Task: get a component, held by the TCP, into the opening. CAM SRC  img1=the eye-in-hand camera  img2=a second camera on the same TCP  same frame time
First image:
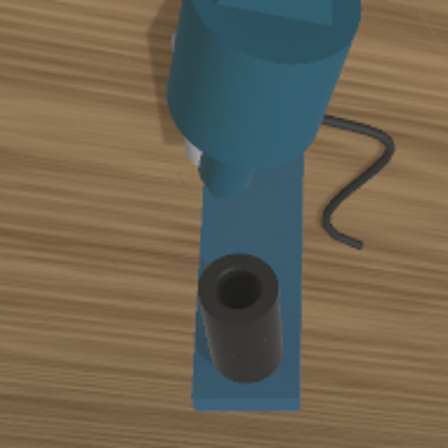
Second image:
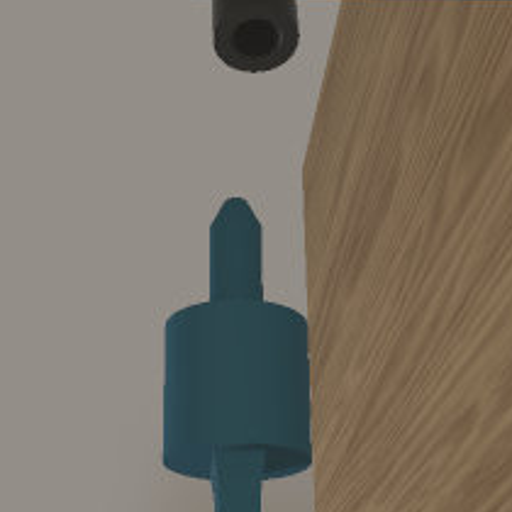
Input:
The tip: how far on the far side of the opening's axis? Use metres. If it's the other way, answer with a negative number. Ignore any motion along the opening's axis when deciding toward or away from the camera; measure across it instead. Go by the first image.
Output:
-0.004
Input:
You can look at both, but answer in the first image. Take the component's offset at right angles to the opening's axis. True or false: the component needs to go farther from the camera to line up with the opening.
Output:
True
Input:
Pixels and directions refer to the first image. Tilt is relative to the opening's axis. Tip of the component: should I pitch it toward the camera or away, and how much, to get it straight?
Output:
Toward, 3°
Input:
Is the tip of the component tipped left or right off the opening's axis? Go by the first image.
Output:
Left
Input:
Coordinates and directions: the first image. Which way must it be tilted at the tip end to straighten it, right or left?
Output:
right
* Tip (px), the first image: (220, 188)
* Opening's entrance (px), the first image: (238, 288)
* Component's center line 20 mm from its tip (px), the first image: (250, 82)
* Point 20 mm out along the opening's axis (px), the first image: (227, 211)
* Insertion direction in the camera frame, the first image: [-0.02, 0.38, 0.92]
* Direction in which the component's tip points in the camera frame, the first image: [-0.26, 0.37, 0.89]
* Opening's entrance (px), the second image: (256, 39)
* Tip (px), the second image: (235, 203)
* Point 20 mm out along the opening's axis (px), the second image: (261, 142)
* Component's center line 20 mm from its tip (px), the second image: (236, 353)
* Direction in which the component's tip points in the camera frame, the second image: [0.01, -0.94, 0.35]
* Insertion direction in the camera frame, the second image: [0.01, -0.82, 0.57]
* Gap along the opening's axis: 0.030 m
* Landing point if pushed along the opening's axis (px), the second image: (229, 40)
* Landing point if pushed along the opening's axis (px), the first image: (238, 309)
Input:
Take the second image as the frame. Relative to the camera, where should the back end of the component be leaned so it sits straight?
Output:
Toward the camera
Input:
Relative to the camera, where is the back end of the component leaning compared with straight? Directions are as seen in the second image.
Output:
Away from the camera
